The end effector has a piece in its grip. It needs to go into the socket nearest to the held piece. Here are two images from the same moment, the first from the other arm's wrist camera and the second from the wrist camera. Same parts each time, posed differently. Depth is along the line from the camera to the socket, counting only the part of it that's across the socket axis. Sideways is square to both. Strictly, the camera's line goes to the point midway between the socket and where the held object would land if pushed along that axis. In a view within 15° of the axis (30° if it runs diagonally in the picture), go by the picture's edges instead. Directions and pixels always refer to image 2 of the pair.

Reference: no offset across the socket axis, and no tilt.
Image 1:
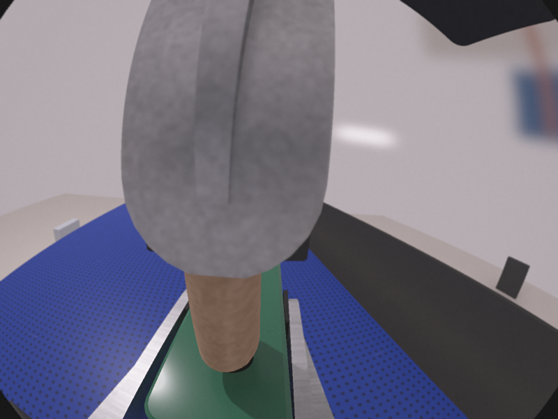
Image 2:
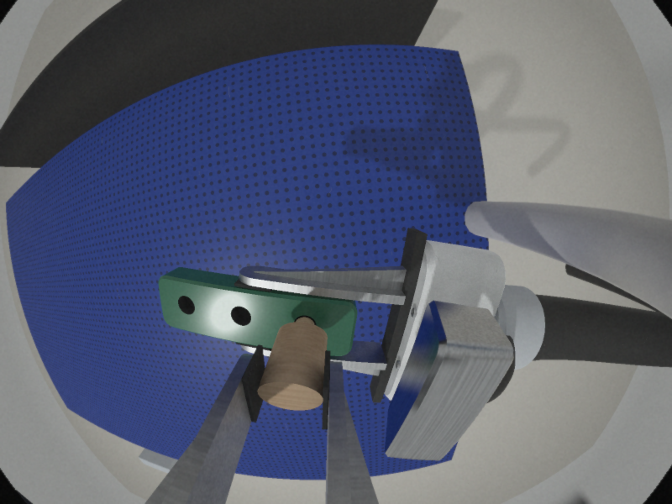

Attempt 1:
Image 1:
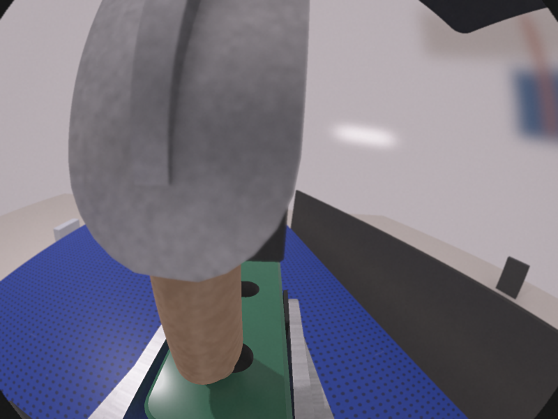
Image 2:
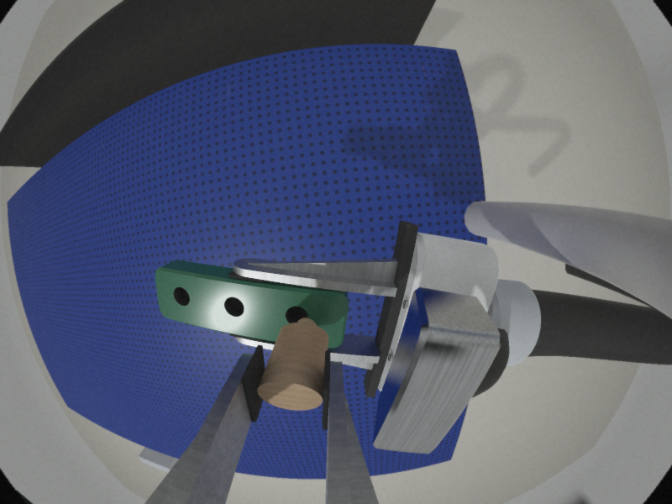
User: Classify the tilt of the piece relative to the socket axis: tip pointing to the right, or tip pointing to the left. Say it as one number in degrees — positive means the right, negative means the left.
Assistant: 1
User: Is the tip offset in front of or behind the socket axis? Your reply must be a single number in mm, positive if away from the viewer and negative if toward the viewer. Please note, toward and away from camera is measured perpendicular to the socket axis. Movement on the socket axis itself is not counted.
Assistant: 2.7
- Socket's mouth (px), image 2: (296, 316)
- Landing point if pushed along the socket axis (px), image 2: (306, 323)
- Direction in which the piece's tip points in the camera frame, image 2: [0.02, -0.20, 0.98]

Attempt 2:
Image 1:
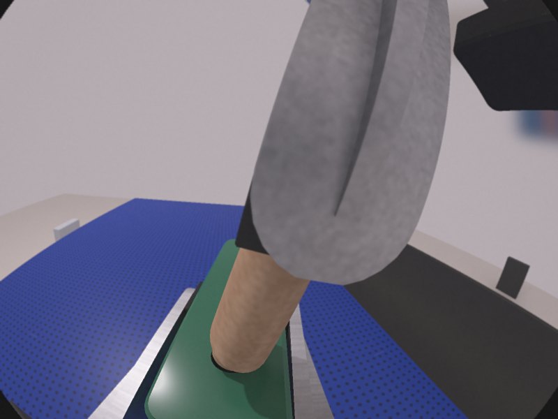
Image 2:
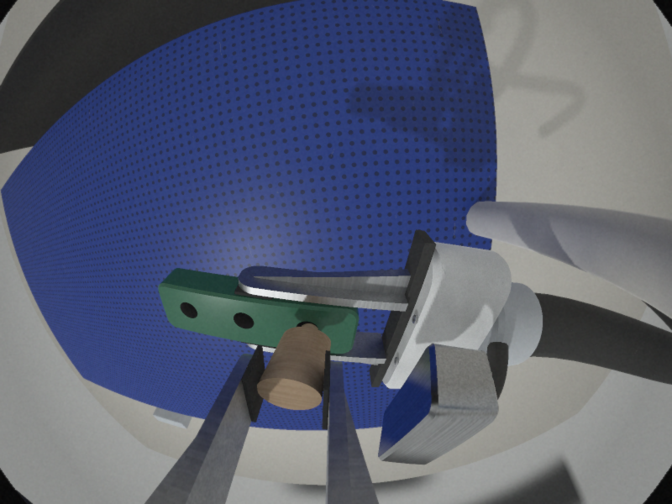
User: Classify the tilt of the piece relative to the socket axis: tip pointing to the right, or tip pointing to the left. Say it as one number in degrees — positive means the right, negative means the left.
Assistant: 5
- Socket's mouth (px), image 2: (307, 329)
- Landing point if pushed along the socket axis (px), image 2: (309, 329)
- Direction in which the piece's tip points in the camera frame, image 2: [0.05, -0.11, 0.99]

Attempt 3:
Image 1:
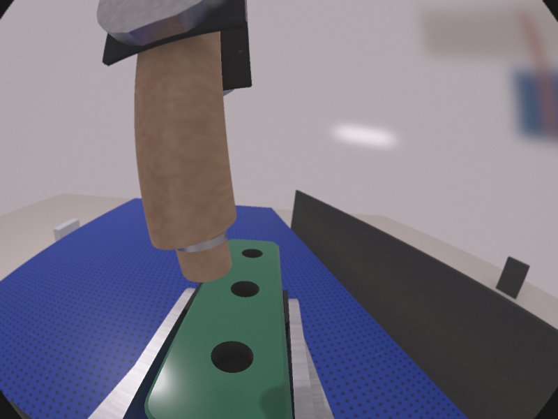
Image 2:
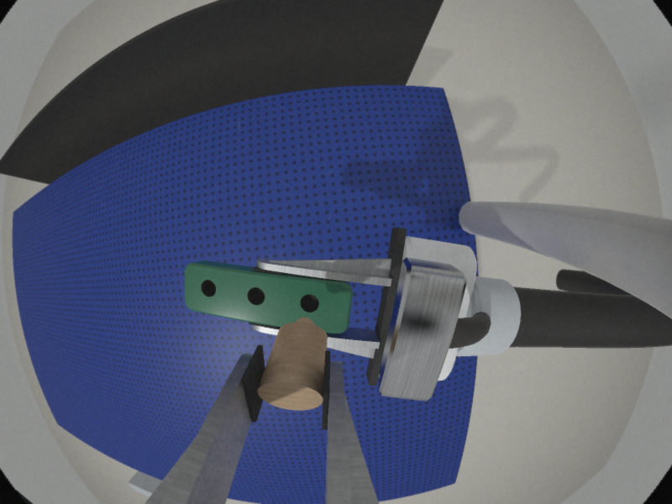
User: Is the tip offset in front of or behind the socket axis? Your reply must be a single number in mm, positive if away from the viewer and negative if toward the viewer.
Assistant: 3.4
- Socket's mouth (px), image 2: (309, 303)
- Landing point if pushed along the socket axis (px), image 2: (309, 309)
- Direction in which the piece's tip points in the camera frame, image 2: [0.00, -0.21, 0.98]

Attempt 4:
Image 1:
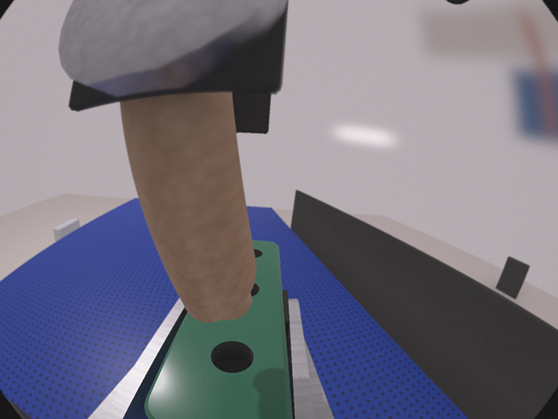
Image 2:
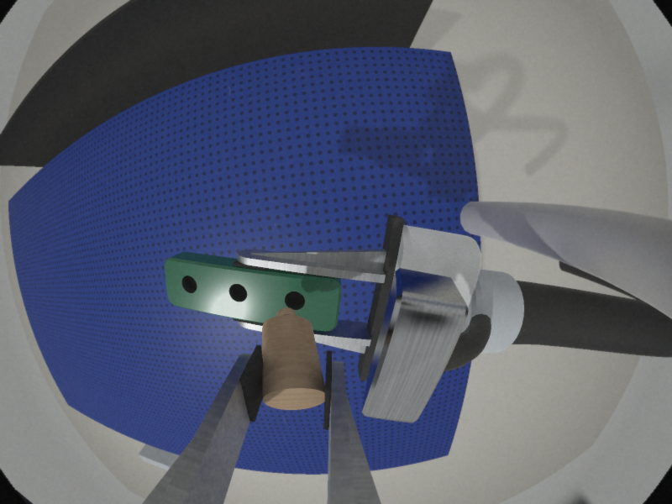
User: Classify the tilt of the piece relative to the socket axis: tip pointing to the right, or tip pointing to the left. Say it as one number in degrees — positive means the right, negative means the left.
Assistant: -15
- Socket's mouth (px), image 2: (294, 300)
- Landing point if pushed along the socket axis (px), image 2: (292, 300)
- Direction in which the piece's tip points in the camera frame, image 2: [-0.21, -0.36, 0.91]
